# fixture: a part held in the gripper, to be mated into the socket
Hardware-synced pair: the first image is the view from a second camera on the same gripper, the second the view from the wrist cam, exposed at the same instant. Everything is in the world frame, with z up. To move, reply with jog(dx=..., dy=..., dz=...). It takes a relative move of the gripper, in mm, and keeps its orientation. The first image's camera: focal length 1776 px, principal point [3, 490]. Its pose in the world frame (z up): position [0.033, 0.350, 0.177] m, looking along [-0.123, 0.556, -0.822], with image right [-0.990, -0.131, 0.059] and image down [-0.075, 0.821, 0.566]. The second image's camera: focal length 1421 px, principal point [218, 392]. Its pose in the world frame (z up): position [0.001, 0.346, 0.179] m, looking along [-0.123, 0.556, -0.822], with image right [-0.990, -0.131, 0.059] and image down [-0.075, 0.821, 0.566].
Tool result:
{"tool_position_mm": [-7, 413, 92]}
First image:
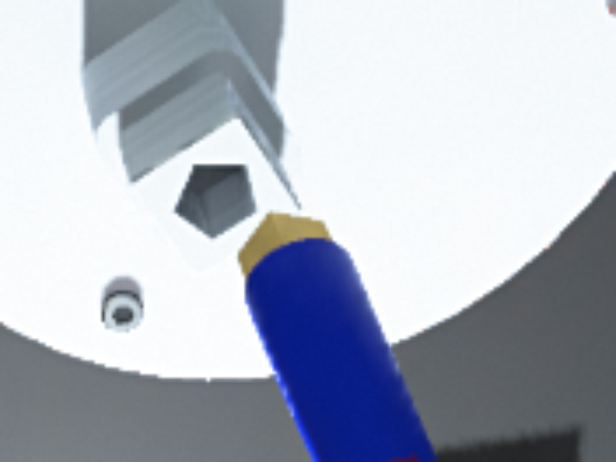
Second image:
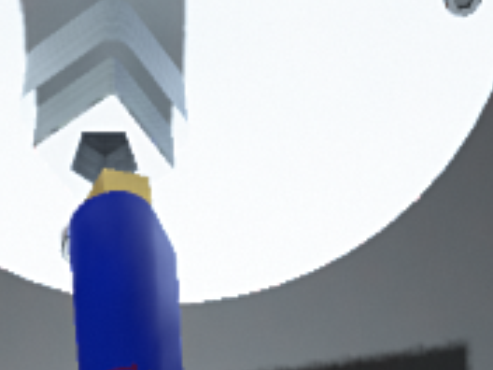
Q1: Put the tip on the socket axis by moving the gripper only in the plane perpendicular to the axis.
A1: jog(dx=1, dy=5, dz=0)
